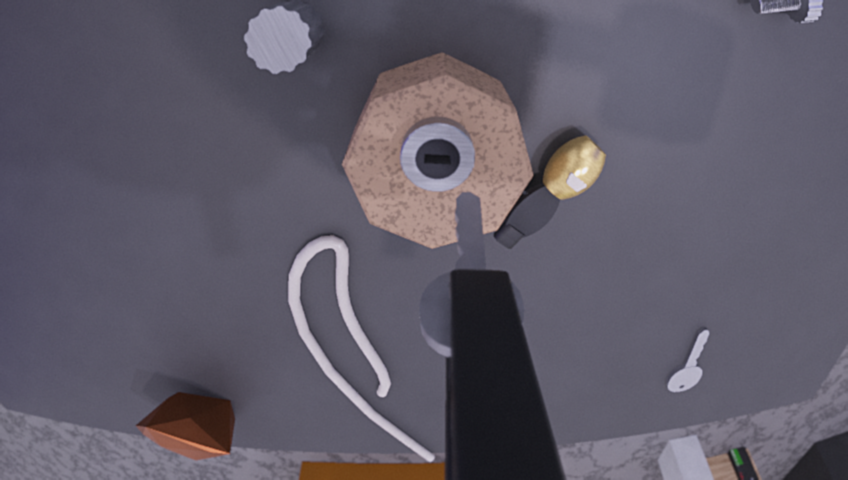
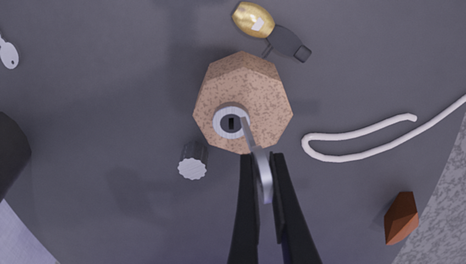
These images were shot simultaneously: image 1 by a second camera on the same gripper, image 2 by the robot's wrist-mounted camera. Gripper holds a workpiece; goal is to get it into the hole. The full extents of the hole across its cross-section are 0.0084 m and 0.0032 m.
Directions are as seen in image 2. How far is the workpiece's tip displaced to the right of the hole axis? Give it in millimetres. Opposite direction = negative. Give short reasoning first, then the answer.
Tip at (242, 119), hole at (231, 123)
Gap along the axis ≈ 10.2 mm
Pushed straight in, it lands at (242, 110)
Its miss has a component of 11.2 px to the right
Scale that way ≈ 1.68 px/mm
Offset = 11.2 / 1.68 = 6.7 mm
Final answer: +6.7
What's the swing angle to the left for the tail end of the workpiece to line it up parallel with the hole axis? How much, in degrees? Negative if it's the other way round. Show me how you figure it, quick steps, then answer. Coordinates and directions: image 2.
Tip at (242, 119)
50 mm back along its center line: (265, 184)
If it were straight, that would be at (245, 183)
The difference has a component of 19.7 px to the right
At about 2.45 px/mm, that's 19.7 / 2.45 = 8.0 mm
Its tail end leans asin(8.0 / 50) = 9° that way, so its tip points to the left
Final answer: +9
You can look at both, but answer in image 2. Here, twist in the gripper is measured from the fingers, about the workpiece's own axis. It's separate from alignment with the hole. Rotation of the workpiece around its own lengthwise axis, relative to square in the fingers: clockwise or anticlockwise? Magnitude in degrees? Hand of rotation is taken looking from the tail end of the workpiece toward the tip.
anticlockwise, 6°
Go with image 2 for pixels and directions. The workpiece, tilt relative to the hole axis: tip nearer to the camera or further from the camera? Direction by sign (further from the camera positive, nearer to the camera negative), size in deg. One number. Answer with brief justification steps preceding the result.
Tip at (242, 119)
50 mm back along its center line: (265, 184)
If it were straight, that would be at (245, 183)
The difference has a component of 2.4 px further from the camera
At about 1.74 px/mm, that's 2.4 / 1.74 = 1.4 mm
Its tail end leans asin(1.4 / 50) = 2° that way, so its tip points nearer to the camera
Final answer: -2
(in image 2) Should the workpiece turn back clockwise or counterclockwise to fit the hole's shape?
clockwise
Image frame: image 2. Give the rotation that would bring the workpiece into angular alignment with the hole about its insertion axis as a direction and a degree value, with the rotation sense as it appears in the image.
clockwise 7 deg
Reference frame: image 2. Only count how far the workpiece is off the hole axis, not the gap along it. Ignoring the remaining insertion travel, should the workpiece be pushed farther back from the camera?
Yes.
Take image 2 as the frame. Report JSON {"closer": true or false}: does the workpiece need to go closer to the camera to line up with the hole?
{"closer": false}
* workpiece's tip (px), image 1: (466, 195)
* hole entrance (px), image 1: (437, 159)
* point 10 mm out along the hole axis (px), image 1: (438, 173)
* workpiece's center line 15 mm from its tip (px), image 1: (468, 229)
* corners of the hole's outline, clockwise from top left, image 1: (424, 153), (451, 155), (450, 164), (423, 163)
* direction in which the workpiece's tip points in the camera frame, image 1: [0.04, -0.68, 0.73]
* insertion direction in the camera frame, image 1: [0.00, -0.56, 0.83]
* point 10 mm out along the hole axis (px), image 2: (231, 132)
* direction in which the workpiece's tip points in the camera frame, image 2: [-0.16, -0.57, 0.81]
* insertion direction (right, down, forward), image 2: [0.01, -0.55, 0.83]
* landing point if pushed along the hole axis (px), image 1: (463, 180)
